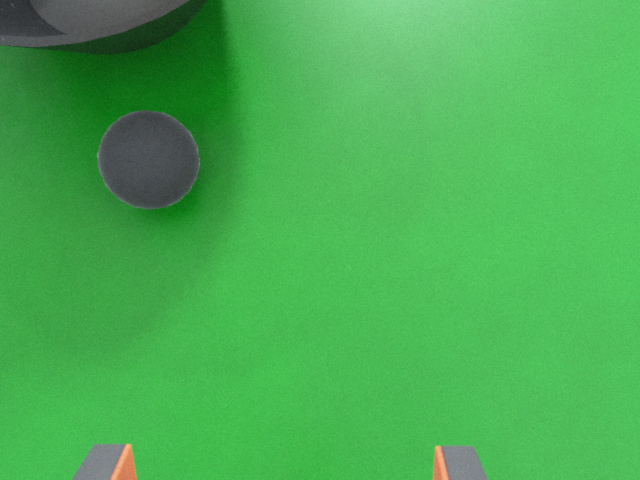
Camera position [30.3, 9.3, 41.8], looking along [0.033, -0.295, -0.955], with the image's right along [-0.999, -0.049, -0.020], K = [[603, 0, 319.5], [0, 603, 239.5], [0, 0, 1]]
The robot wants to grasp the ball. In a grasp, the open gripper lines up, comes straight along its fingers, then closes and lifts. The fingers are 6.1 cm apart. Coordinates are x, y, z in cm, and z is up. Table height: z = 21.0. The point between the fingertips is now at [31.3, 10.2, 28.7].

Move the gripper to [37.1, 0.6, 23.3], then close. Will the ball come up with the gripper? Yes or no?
Yes

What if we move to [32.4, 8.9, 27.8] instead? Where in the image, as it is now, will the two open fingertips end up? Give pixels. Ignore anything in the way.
[105, 402] and [375, 403]

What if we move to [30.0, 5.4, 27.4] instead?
[227, 260] and [473, 260]
